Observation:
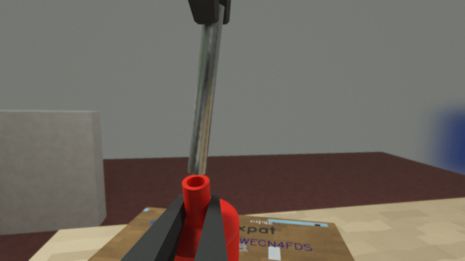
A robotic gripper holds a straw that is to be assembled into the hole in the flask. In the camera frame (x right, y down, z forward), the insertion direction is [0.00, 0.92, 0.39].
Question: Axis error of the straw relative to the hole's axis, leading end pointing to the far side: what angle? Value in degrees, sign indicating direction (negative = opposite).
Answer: -8

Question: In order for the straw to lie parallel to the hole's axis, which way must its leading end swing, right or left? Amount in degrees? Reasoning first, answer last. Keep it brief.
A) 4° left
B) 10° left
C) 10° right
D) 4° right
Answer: Leading end at (196, 171)
50 mm back along its center line: (205, 90)
If it were straight, that would be at (190, 91)
The difference has a component of 15.6 px right
At about 1.84 px/mm, that's 15.6 / 1.84 = 8.5 mm
Its tail end leans asin(8.5 / 50) = 10° that way, so its leading end points left
Answer: C

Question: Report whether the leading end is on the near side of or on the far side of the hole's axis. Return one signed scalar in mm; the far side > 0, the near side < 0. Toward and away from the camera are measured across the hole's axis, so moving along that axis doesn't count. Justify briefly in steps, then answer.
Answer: Leading end at (196, 171), hole at (195, 181)
Gap along the axis ≈ 10.8 mm
Pushed straight in, it lands at (197, 186)
Its miss has a component of 4.6 px to the near side
Scale that way ≈ 0.9 px/mm
Offset = 4.6 / 0.9 = 5.1 mm
Answer: -5.1

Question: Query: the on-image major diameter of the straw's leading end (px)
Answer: 18

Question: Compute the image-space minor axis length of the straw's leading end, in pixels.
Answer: 7

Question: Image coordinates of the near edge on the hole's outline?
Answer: (196, 187)

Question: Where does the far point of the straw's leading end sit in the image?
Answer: (196, 168)

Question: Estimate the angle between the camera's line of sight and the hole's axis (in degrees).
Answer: 56

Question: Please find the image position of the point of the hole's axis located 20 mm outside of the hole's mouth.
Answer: (193, 154)

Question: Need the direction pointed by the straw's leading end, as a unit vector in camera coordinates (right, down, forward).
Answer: [-0.14, 0.96, 0.22]
